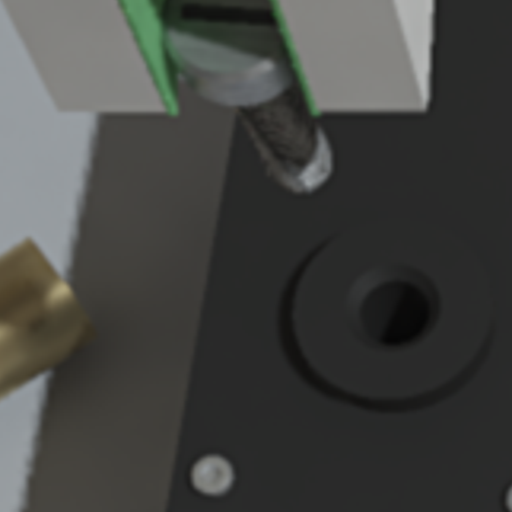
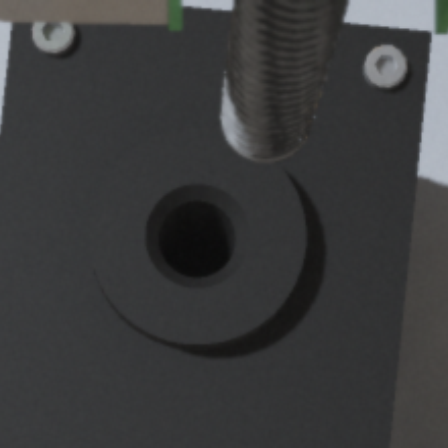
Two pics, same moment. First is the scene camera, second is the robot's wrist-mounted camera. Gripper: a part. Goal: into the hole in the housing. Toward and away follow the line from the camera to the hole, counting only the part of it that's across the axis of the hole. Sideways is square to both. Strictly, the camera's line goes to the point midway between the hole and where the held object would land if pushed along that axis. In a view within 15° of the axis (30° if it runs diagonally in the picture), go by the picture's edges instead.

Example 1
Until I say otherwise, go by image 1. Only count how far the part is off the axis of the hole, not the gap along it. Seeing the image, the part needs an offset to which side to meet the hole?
The right
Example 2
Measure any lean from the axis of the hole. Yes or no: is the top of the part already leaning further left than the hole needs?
yes
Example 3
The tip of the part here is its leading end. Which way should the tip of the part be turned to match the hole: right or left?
Left
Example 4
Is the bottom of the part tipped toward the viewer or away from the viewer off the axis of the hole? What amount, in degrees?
away, 5.0°
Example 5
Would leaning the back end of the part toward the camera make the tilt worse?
Yes
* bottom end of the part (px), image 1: [299, 163]
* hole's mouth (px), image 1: [392, 307]
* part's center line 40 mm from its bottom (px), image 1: [230, 17]
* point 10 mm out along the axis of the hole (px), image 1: [380, 273]
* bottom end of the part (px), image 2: [266, 121]
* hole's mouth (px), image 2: [197, 236]
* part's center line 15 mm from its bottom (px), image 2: [283, 32]
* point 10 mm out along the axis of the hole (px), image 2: [199, 214]
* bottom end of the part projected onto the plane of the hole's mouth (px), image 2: [238, 235]
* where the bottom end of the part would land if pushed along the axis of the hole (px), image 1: [355, 309]
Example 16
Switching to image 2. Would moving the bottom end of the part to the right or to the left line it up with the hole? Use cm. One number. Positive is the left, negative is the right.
0.49
